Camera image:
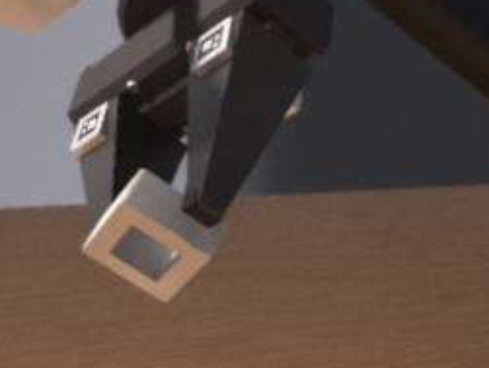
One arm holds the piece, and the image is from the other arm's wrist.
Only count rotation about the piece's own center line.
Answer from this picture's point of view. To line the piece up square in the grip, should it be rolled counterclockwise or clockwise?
Clockwise
